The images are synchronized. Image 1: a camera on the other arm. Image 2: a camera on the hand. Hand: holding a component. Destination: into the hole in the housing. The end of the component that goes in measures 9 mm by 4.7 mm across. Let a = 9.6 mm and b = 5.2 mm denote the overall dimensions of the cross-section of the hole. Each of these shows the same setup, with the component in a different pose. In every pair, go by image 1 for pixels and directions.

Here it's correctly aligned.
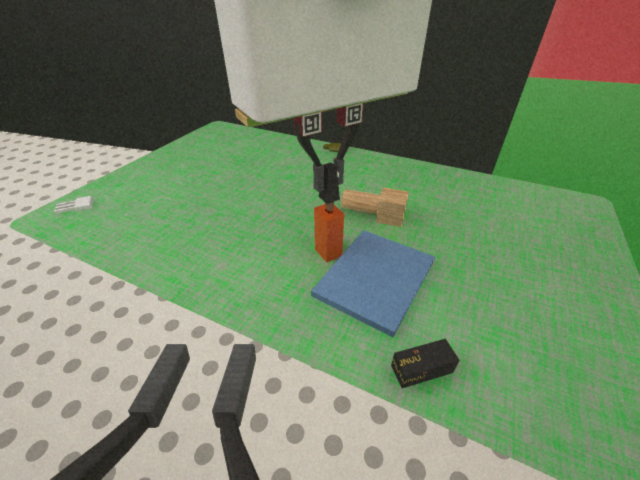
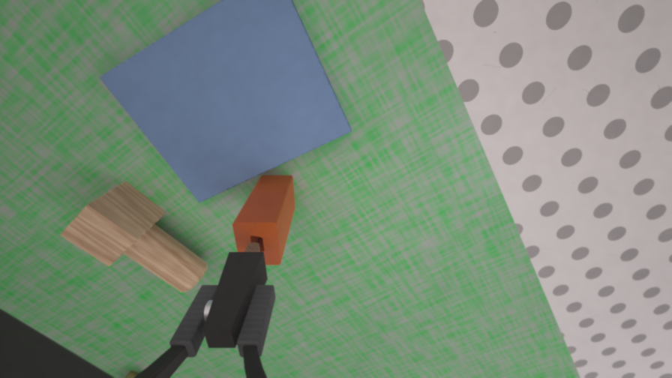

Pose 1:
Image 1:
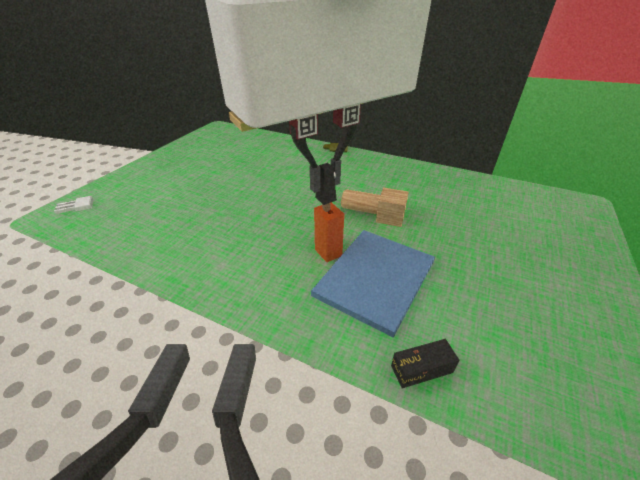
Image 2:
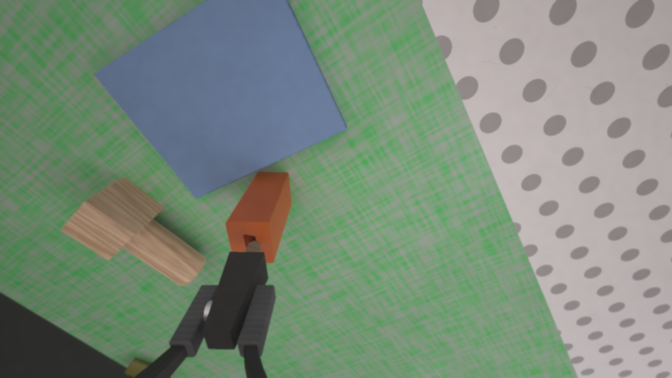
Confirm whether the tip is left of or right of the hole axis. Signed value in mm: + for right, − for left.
-2.9
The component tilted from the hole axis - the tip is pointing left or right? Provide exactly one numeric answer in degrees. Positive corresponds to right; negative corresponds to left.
0
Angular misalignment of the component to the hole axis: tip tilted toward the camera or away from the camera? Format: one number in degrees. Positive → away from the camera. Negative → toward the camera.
0
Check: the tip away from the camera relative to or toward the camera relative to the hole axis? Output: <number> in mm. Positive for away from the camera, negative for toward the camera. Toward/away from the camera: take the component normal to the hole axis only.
-3.1
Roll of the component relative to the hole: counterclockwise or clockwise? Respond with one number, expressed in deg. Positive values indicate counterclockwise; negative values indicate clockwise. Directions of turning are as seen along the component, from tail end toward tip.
0
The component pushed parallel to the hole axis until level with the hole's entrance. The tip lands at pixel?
(325, 212)
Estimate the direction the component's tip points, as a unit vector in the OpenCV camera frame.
[0.00, 0.77, 0.63]

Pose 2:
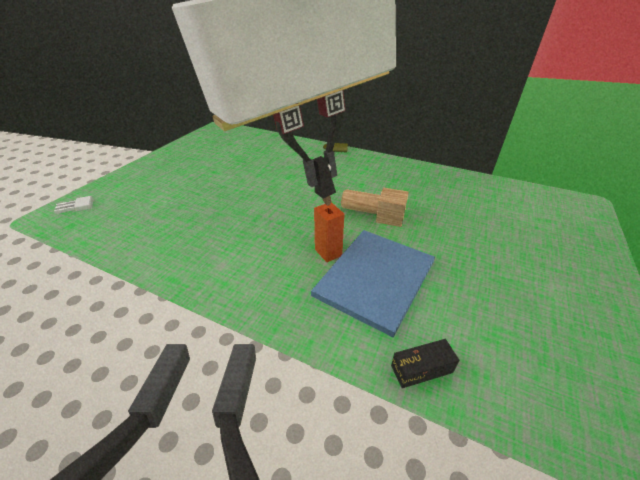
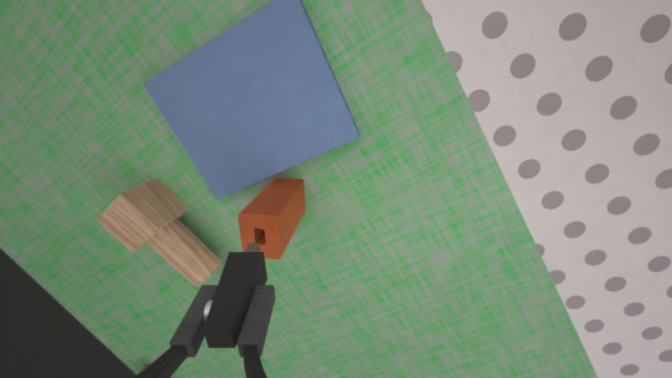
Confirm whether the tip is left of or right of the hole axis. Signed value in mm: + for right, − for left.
-1.5
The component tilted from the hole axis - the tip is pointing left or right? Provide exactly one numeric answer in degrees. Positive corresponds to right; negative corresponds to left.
9
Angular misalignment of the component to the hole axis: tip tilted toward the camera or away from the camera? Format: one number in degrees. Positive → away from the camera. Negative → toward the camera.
0
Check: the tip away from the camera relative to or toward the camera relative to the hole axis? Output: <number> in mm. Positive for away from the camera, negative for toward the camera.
-0.8
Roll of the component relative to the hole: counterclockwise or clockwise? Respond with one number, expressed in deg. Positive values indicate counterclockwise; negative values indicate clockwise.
0
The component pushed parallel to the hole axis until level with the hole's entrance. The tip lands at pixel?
(327, 211)
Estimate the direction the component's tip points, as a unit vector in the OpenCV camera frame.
[0.15, 0.77, 0.62]

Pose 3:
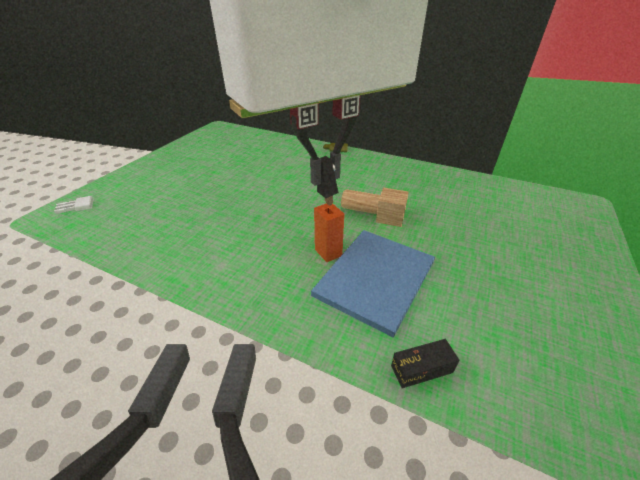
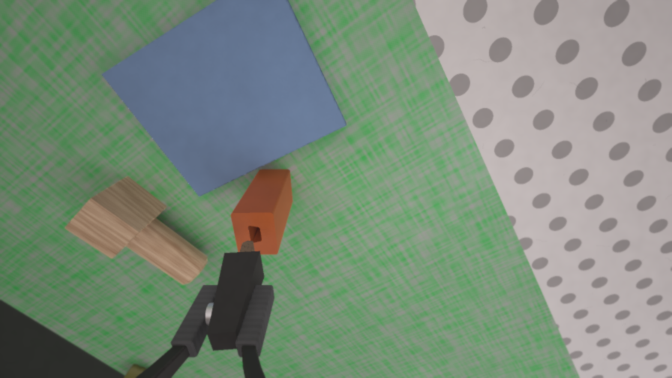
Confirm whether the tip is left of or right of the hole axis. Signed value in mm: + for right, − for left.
-0.1
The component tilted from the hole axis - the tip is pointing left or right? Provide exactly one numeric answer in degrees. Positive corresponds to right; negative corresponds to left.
6
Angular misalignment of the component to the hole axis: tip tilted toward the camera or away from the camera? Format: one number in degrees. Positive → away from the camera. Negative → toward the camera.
0
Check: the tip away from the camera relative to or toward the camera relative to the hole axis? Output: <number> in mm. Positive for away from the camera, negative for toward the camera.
0.2
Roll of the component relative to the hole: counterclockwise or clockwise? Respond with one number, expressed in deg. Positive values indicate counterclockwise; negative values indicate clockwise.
0
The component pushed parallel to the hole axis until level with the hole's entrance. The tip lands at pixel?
(328, 210)
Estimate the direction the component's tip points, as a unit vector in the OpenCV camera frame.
[0.10, 0.77, 0.63]

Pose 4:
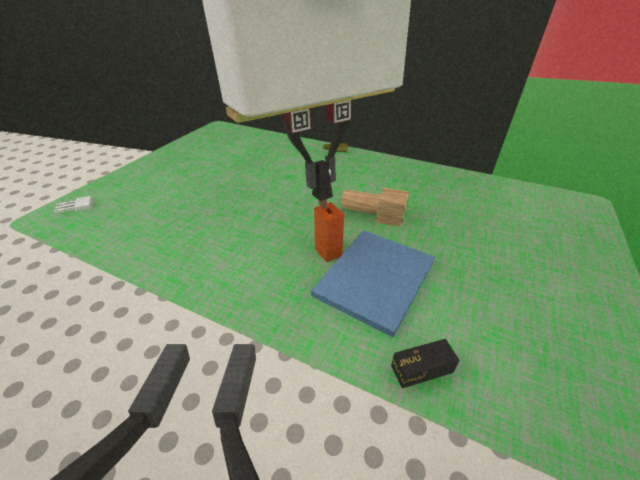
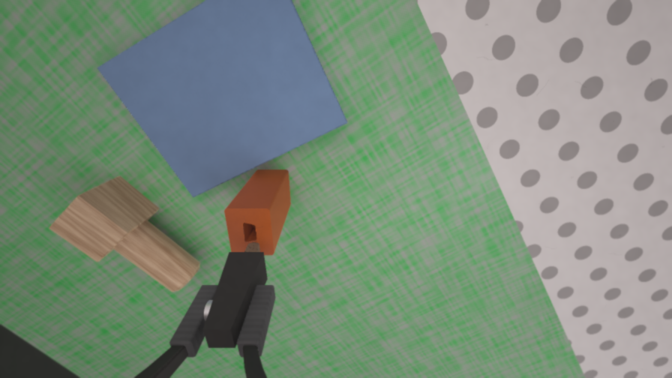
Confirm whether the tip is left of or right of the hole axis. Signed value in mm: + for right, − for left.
-5.6
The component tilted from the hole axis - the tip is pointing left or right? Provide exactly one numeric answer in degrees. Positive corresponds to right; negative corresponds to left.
2
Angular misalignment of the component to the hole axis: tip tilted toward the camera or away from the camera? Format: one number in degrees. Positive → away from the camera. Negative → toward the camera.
-3
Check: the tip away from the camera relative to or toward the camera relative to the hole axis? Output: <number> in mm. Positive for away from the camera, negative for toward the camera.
4.6
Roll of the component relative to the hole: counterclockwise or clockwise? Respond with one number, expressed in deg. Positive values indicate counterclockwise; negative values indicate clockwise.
0
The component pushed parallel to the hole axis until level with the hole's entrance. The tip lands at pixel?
(322, 208)
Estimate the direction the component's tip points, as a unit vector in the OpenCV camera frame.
[0.03, 0.81, 0.59]

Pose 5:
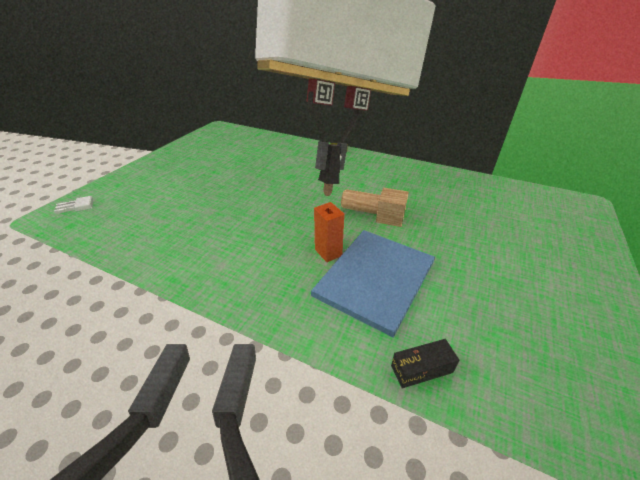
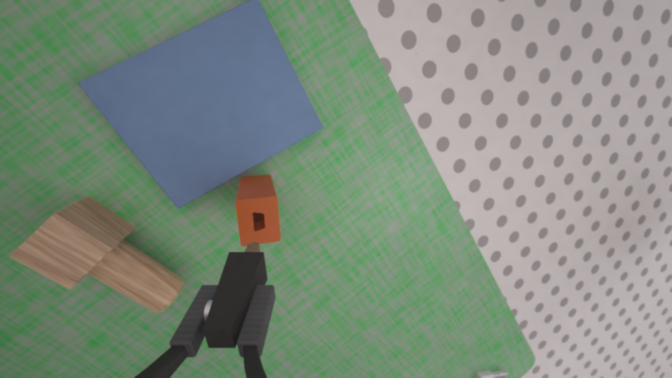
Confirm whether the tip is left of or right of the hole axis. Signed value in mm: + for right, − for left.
-2.2
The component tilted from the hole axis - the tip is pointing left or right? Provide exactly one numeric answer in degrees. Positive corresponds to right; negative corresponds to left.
-7
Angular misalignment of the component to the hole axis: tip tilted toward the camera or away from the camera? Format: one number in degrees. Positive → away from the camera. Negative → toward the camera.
-18
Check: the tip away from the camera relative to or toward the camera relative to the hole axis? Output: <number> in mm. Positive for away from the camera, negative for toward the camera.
6.7
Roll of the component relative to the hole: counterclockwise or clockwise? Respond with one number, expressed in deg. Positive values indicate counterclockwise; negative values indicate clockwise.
0
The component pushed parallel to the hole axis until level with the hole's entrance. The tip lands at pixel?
(326, 206)
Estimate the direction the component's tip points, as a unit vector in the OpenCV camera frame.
[-0.13, 0.92, 0.37]
